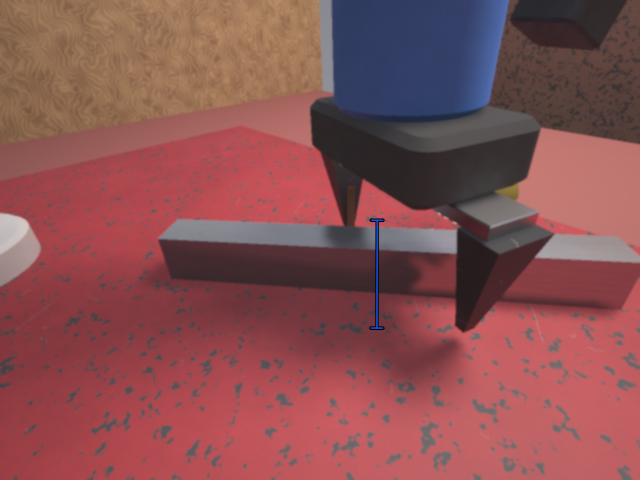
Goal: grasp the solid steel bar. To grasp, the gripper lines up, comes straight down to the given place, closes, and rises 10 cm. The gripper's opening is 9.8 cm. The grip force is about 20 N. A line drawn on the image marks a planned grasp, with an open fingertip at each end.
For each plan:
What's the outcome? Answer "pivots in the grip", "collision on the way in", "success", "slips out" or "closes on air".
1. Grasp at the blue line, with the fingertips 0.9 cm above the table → success
